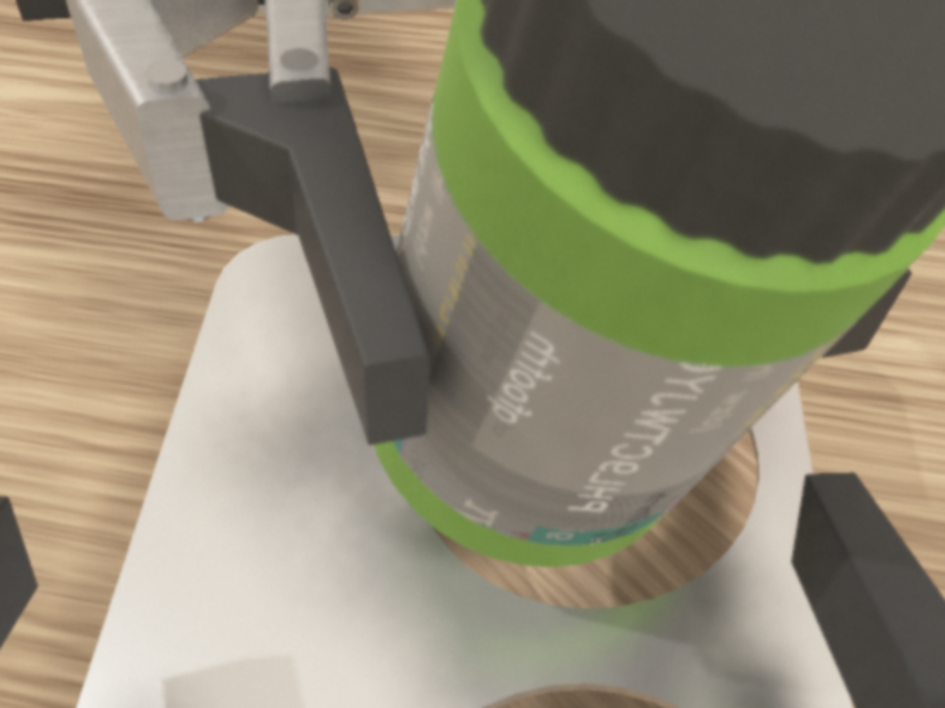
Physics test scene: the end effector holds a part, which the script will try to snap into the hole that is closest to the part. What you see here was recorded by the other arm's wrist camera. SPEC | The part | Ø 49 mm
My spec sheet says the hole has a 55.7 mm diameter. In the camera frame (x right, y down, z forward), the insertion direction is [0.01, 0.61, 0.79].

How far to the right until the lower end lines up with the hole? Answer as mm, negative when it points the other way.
9

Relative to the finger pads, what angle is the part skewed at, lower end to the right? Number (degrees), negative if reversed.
-7

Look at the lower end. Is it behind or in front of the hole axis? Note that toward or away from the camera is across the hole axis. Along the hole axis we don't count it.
in front

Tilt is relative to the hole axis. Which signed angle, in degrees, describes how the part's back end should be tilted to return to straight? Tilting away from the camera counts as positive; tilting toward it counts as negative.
+8°

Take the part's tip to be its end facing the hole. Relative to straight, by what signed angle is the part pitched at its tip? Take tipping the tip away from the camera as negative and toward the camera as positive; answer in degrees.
-8°

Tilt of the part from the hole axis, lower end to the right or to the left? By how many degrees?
left, 16°

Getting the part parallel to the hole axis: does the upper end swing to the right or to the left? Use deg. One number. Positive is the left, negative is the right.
16
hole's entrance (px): (586, 451)
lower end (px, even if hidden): (529, 414)
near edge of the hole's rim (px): (589, 608)
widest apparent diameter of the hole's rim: 344 px
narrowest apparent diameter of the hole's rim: 280 px
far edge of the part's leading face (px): (537, 293)
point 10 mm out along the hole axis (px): (587, 414)
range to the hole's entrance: 15.8 cm
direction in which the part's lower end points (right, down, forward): [-0.27, 0.47, 0.84]
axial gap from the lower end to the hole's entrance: 14 mm
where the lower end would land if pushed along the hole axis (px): (531, 468)
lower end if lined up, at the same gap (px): (588, 397)
